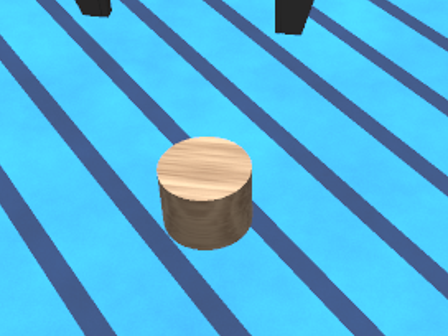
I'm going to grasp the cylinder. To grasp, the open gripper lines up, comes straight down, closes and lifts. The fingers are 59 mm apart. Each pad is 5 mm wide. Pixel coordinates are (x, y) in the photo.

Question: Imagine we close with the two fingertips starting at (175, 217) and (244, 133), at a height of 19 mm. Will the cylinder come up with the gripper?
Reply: Yes
